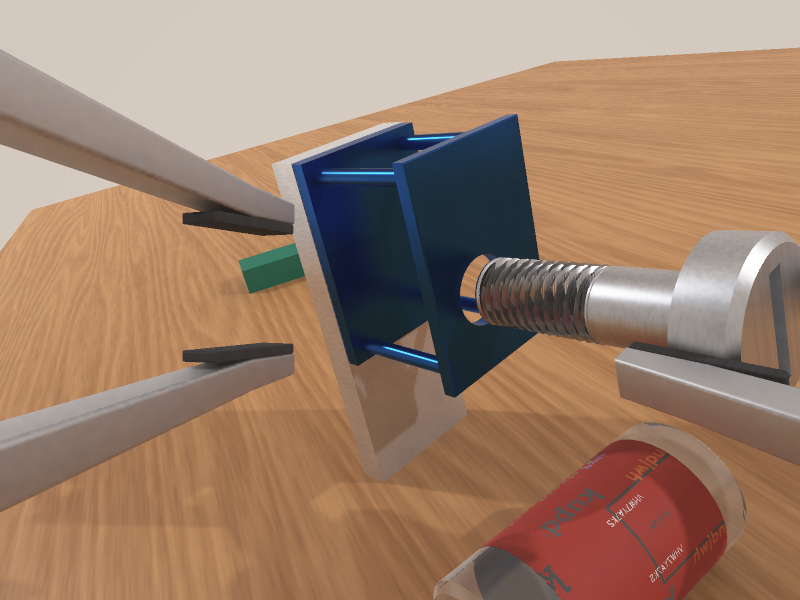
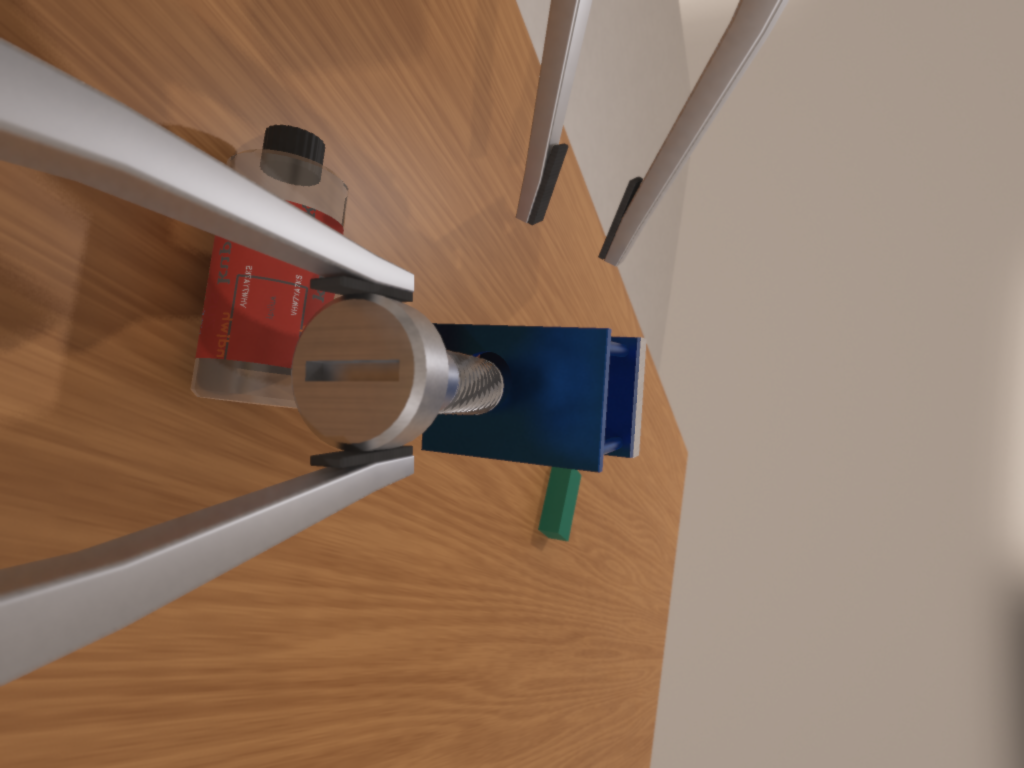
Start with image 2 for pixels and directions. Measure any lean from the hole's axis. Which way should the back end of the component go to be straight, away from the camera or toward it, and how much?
Away from the camera, 4 degrees.
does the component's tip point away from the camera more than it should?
yes
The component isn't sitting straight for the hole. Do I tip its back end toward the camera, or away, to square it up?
Away
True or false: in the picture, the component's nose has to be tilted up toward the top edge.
True
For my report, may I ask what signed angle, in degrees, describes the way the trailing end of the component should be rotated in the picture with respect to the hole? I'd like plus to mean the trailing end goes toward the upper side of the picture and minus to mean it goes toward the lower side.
-3°
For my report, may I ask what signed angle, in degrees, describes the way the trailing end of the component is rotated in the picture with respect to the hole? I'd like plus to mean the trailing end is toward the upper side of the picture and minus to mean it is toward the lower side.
+3°
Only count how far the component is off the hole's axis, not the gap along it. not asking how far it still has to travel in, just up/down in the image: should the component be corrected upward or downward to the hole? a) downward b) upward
b
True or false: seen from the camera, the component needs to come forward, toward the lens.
True
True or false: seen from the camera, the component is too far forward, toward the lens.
False
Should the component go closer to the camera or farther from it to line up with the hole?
Closer
